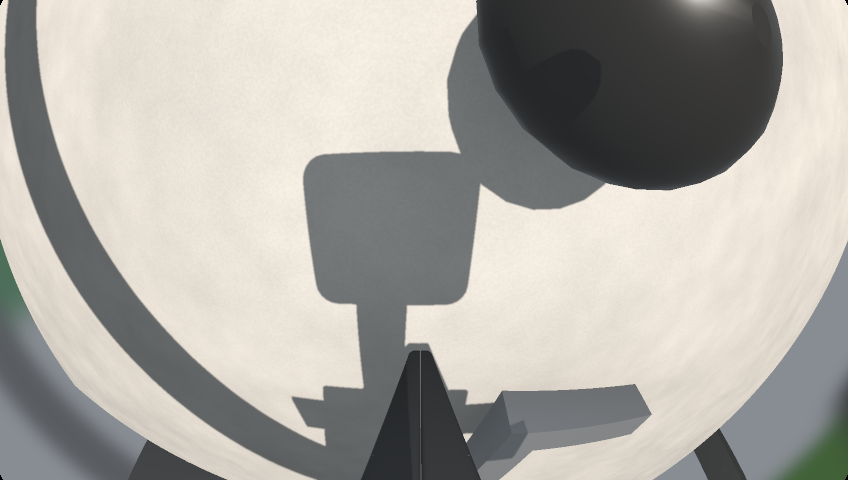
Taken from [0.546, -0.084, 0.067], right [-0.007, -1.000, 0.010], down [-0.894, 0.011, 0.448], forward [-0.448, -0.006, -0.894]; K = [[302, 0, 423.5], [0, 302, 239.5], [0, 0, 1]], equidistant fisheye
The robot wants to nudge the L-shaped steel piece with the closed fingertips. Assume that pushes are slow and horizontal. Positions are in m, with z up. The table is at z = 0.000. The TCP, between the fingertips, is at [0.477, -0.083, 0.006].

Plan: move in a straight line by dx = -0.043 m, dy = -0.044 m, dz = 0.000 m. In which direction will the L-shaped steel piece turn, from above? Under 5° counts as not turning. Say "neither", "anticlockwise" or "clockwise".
neither
